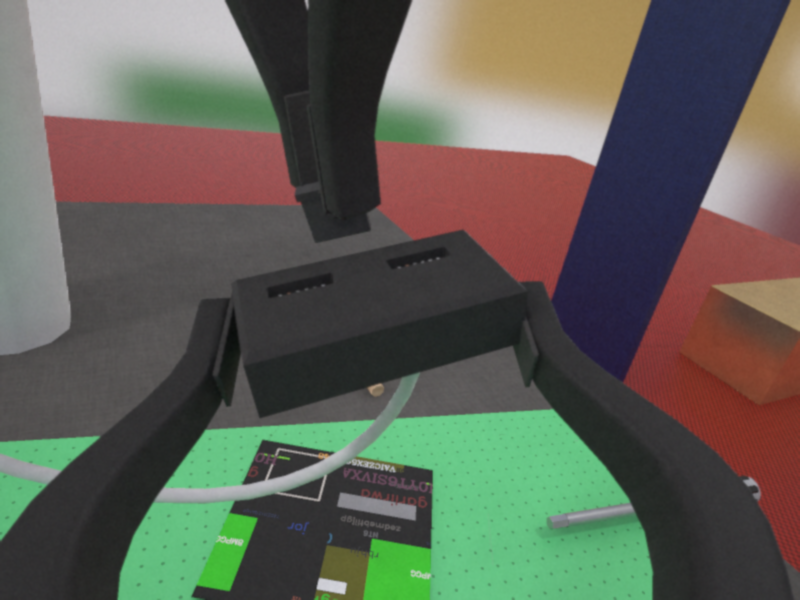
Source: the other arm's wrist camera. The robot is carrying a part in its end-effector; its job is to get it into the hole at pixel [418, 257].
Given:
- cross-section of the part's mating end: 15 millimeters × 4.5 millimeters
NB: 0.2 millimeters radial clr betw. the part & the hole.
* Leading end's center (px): (343,233)
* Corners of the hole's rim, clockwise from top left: (385,260), (444,246), (452,255), (391,269)
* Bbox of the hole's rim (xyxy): [385, 246, 452, 269]
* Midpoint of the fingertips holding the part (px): (334,200)
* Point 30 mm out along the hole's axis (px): (412,132)
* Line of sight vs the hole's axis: 60°
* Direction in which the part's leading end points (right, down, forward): [0.21, 0.78, 0.58]
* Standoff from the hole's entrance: 1.3 mm
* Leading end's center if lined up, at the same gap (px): (418,253)
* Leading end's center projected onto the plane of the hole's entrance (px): (343,237)
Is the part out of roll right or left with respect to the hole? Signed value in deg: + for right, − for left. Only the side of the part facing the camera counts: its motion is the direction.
-15
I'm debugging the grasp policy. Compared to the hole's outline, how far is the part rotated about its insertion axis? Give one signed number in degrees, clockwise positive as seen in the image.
15°
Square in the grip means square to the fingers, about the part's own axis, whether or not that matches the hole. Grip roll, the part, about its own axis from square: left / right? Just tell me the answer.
Left
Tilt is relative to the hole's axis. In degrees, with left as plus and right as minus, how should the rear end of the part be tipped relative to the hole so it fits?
-8°
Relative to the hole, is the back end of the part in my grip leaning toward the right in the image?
No
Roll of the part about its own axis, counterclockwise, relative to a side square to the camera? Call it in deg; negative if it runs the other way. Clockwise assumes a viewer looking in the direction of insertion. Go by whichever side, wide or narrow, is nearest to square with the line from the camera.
-9
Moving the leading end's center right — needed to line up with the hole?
Yes
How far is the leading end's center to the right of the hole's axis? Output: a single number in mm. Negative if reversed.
-18.2
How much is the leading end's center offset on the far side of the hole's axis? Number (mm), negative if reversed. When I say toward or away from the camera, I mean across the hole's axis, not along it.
14.2
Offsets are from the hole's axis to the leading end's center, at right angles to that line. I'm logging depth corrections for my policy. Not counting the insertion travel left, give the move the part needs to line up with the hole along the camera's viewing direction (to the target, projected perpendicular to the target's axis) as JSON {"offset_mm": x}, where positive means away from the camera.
{"offset_mm": -14.2}
